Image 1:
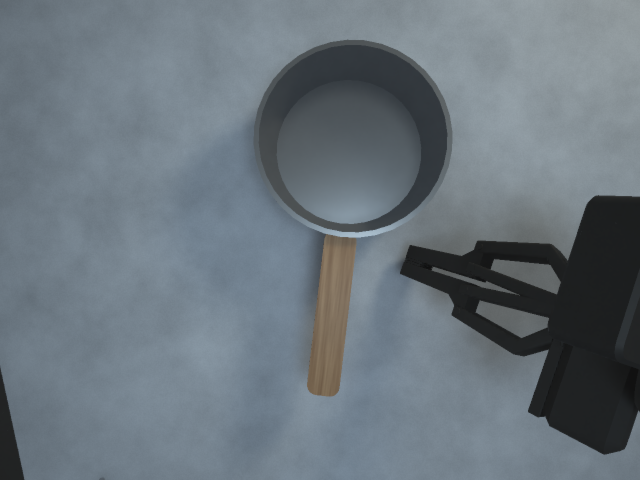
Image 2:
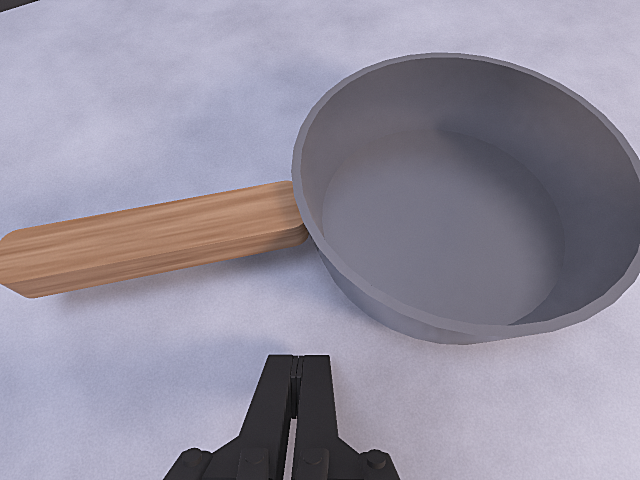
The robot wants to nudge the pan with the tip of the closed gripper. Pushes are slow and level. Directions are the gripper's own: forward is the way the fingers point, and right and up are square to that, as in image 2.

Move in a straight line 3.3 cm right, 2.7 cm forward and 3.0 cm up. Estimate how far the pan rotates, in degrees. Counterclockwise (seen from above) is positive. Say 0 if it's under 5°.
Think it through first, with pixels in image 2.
The push goes from [299, 374] to [379, 275].
In image 2, it goes mostly up.
The center of mass is at [428, 207]. Projected to the push's height, it's at [424, 216].
The push's line passes through the center of mass.
Pushing up, through the center of mass, slides it with almost no turn.
Answer: 0
